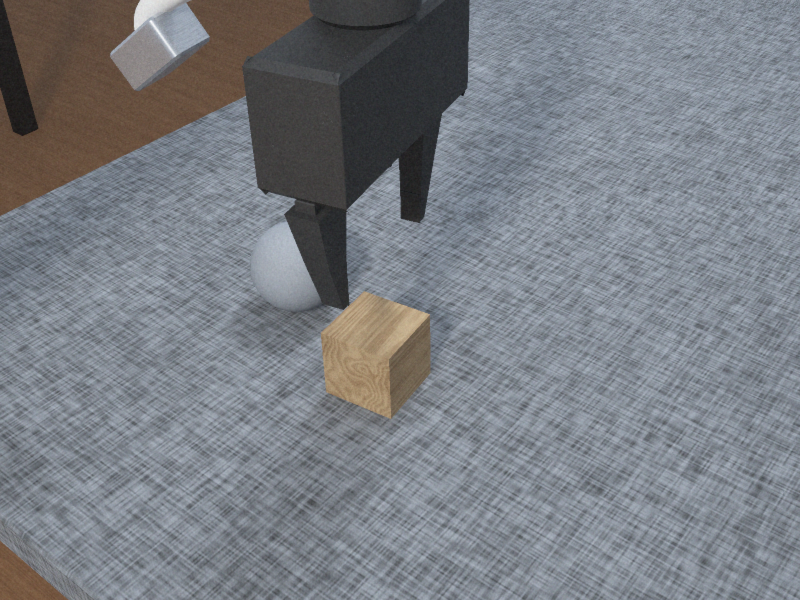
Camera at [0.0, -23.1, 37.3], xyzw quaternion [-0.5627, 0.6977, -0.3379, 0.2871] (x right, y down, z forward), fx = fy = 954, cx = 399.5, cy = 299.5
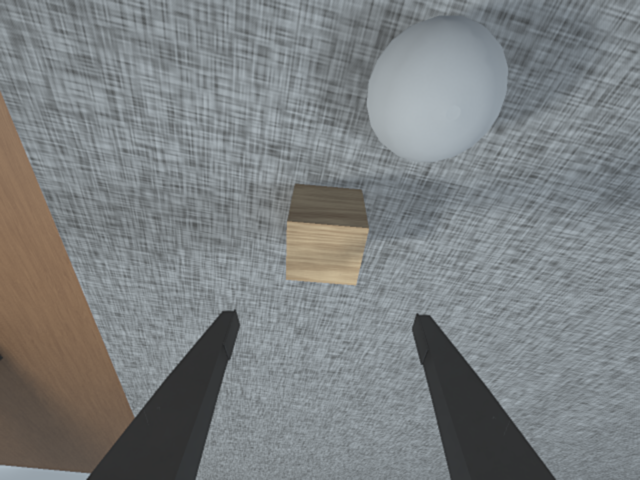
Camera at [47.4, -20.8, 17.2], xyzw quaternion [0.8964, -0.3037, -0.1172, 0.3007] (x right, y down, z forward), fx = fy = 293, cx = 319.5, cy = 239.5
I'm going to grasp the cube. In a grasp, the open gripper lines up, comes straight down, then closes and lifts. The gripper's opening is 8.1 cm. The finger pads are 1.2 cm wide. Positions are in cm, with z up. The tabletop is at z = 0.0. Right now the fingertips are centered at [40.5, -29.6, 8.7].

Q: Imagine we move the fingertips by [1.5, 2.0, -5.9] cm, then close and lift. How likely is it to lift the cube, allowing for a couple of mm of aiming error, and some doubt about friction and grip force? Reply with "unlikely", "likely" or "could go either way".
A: could go either way

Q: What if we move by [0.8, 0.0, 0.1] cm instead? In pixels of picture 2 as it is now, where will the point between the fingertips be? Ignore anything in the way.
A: [339, 313]

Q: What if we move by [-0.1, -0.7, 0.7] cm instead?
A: [334, 340]

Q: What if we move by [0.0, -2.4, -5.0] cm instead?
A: [349, 273]

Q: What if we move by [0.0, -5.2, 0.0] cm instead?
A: [383, 367]

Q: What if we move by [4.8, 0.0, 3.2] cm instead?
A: [445, 348]

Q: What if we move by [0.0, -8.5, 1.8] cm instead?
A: [419, 425]

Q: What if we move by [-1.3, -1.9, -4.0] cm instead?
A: [328, 288]
